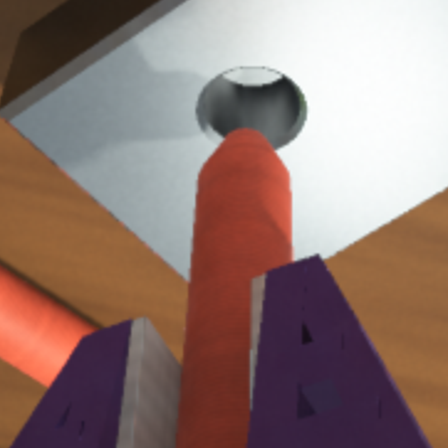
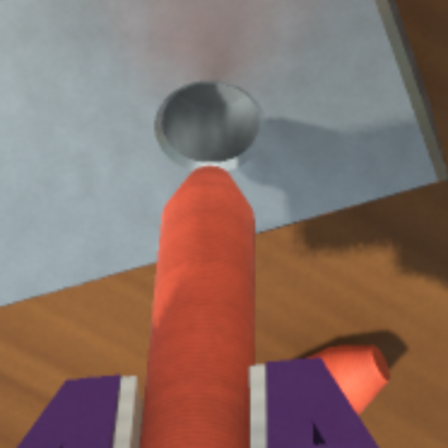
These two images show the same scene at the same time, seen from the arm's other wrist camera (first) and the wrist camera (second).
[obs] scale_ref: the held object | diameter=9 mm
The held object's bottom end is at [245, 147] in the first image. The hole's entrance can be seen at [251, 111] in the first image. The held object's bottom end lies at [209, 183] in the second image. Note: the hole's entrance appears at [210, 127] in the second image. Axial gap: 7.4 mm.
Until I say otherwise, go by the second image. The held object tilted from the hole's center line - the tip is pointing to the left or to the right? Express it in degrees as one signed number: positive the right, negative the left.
0
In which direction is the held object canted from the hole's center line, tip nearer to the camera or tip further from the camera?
Nearer
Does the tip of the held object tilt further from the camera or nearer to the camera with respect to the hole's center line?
Nearer
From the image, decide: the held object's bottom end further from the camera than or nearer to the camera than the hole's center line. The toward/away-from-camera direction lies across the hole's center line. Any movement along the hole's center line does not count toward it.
Further
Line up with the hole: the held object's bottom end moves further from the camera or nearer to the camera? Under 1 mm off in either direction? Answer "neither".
Nearer
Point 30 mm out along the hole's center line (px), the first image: [247, 341]
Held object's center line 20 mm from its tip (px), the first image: [240, 299]
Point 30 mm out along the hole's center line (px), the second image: [202, 343]
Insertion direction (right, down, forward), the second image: [-0.03, -0.43, 0.90]
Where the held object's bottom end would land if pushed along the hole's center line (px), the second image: [211, 139]
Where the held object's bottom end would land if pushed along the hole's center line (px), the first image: [246, 100]
